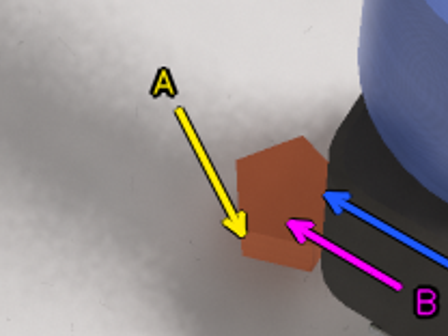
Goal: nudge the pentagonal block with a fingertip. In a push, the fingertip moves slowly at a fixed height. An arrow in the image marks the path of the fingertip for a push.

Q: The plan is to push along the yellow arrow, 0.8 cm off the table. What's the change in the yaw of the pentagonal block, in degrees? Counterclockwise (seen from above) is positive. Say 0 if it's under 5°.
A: 45
